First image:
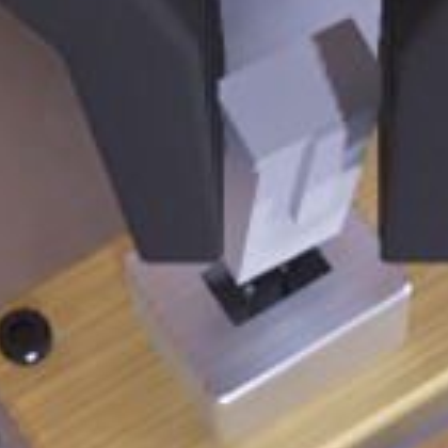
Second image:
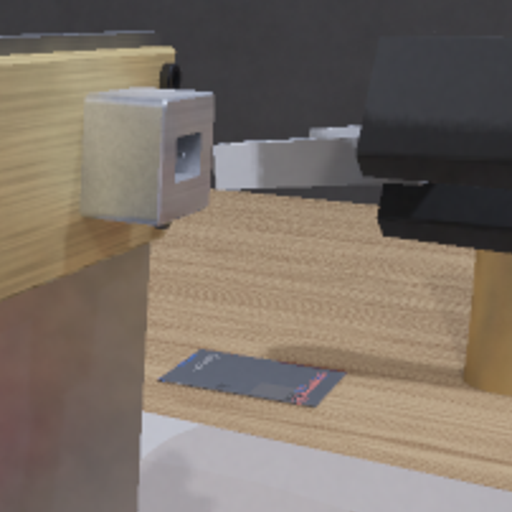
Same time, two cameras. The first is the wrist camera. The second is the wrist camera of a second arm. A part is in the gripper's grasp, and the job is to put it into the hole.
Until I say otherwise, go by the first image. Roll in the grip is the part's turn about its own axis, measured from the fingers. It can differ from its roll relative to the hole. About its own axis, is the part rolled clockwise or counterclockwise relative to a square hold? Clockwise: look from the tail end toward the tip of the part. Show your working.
Across its tip, its midline runs from x=220, y=256 to x=322, y=204
Square in the fingers, that would run from x=213, y=227 to x=329, y=232
So it's rolled about 30° counterclockwise
Answer: Counterclockwise
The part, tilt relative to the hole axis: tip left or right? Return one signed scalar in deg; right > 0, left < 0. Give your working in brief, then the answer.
Tip at x=271, y=230
20 mm back along its center line: x=292, y=140
If it were straight, that would be at x=265, y=120
The difference has a component of 25.3 px right
At about 11.75 px/mm, that's 25.3 / 11.75 = 2.2 mm
Its tail end leans asin(2.2 / 20) = 6° that way, so its tip points left
Answer: -6
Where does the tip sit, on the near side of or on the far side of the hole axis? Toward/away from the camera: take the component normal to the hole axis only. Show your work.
The first image: tip at x=271, y=230, hole at x=266, y=272
The second image: tip at x=227, y=165, hole at x=188, y=156
Let g be the gap along the axis, d the offset away from the first image's camera, and s the offset to the right in the first image
s ≈ 0.8 mm
In the first image it looks 3.9 mm out along the axis: 0.43 g + 0.9 d - 0.01 s = 3.9
In the second image it looks 5.9 mm out along the axis: 0.95 g - 0.12 d - 0.29 s = 5.9
Solving: g = 6.6 mm, d = 1.2 mm
Answer: Far side
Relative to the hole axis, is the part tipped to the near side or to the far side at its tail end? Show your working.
Tip at x=271, y=230
20 mm back along its center line: x=292, y=140
If it were straight, that would be at x=265, y=120
The difference has a component of 20.7 px to the near side
At about 10.62 px/mm, that's 20.7 / 10.62 = 1.9 mm
Its tail end leans asin(1.9 / 20) = 5° that way, so its tip points to the far side
Answer: Near side
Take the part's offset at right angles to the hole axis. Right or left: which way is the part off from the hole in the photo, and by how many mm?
Right, 0.8 mm
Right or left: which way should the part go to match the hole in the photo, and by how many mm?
Left, 0.8 mm
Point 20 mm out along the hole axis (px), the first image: x=259, y=172
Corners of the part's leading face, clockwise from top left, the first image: x=203, y=226, x=304, y=175, x=339, y=233, x=238, y=285
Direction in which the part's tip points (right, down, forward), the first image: [-0.11, 0.14, 0.98]
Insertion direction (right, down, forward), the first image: [0.00, 0.23, 0.97]
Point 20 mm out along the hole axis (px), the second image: x=318, y=168
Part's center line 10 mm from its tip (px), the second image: x=291, y=162
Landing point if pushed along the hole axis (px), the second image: x=185, y=161
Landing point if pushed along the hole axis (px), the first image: x=273, y=260
